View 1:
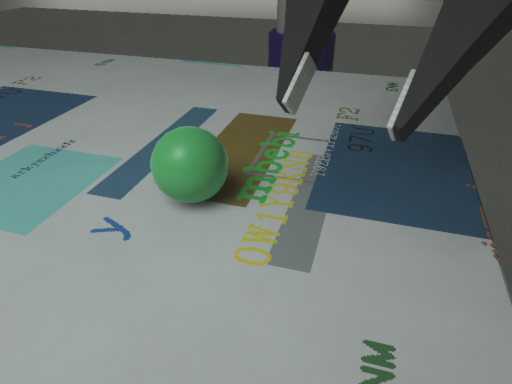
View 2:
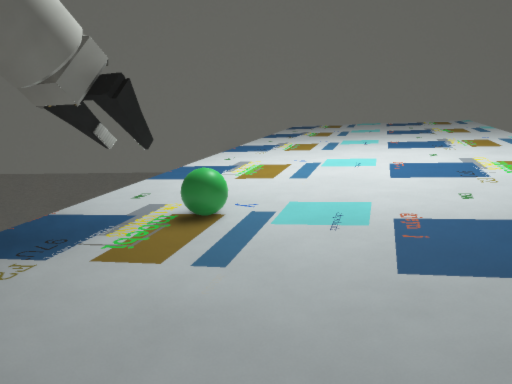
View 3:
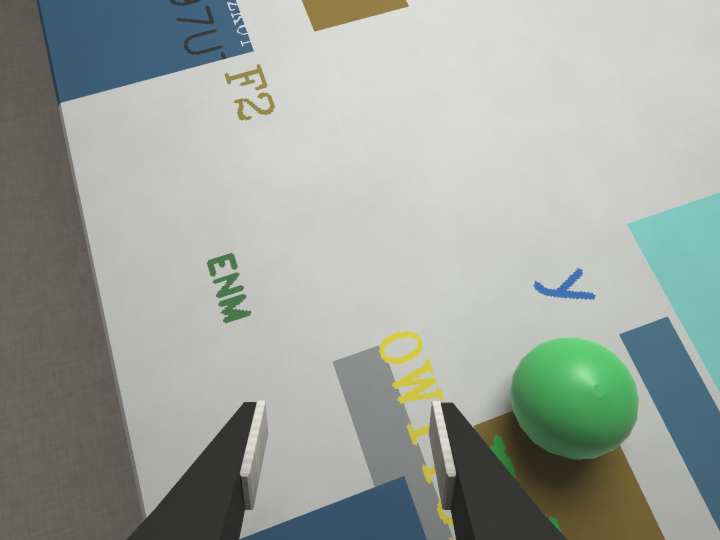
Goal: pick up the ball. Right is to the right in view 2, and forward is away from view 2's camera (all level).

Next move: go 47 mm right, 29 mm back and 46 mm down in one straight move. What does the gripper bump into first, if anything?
The ball
